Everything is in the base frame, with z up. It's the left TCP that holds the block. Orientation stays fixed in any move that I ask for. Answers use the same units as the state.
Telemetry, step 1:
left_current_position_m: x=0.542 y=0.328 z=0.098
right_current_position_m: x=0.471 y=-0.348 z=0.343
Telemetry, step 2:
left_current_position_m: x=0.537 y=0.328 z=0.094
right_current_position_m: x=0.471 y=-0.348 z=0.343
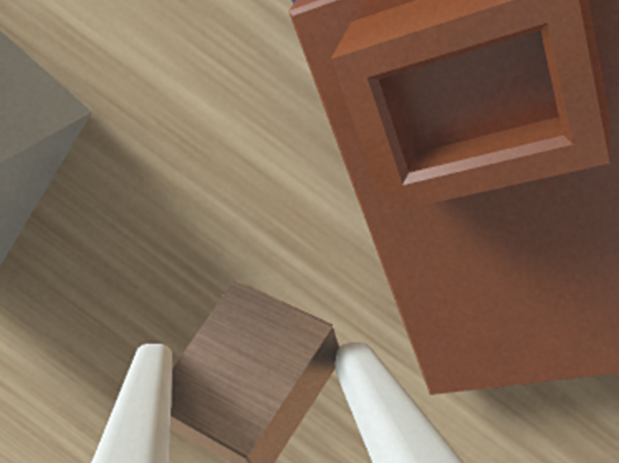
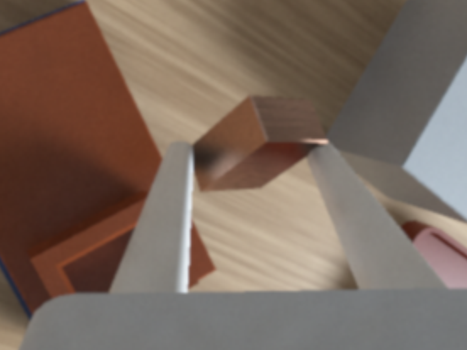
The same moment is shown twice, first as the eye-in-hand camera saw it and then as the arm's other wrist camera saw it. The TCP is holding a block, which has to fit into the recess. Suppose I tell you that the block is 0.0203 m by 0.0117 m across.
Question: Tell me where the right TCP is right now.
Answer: x=0.471 y=-0.348 z=0.343
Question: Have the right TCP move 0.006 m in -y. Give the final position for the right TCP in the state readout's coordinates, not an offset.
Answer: x=0.471 y=-0.354 z=0.343
